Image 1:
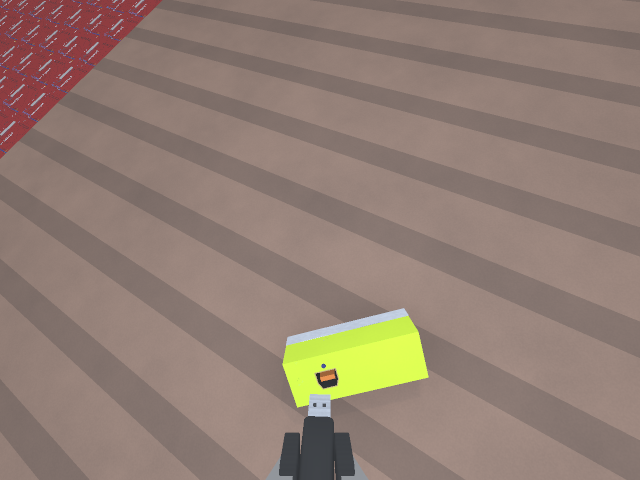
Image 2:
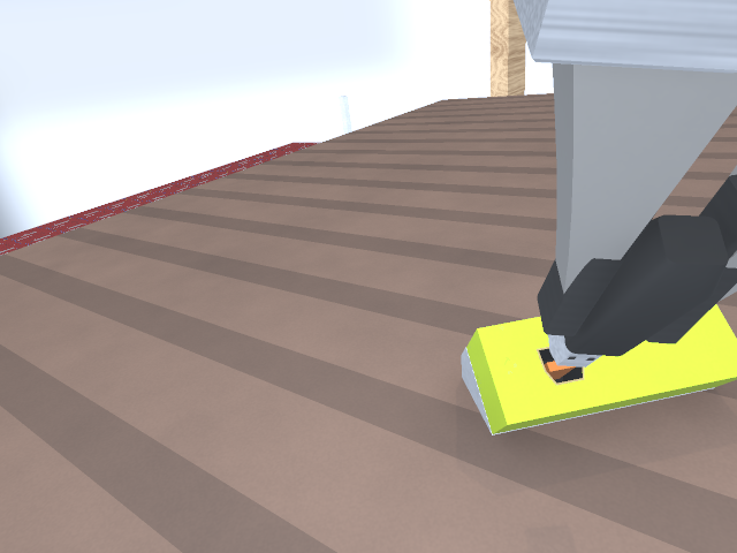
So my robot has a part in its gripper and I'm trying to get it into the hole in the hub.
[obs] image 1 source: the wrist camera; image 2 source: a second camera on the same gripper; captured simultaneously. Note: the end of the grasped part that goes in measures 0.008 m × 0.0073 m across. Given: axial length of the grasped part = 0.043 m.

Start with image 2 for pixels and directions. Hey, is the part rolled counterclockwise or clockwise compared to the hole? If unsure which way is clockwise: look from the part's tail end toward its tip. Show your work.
Across its tip, its midline runs from [567, 332] to [571, 366]
Matched to the hole, that would run from [562, 332] to [576, 366]
So it's rolled about 16° clockwise
So: Clockwise

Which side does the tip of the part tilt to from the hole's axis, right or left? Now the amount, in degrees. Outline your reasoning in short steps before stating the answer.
Tip at [569, 349]
30 mm back along its center line: [639, 286]
If it were straight, that would be at [646, 285]
The difference has a component of 7.6 px left
At about 6.89 px/mm, that's 7.6 / 6.89 = 1.1 mm
Its tail end leans asin(1.1 / 30) = 2° that way, so its tip points right
So: 2° right

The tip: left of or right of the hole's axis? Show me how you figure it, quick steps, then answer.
Tip at [569, 349], hole at [562, 363]
Gap along the axis ≈ 12.3 mm
Pushed straight in, it lands at [548, 365]
Its miss has a component of 14.4 px left
Scale that way ≈ 4.38 px/mm
Offset = 14.4 / 4.38 = 3.3 mm
So: Left
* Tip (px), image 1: [320, 401]
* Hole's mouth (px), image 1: [327, 379]
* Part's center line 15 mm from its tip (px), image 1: [318, 434]
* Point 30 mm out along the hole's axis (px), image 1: [329, 439]
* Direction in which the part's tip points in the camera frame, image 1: [0.05, -0.24, 0.97]
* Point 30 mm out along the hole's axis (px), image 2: [627, 313]
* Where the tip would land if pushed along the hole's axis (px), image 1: [320, 380]
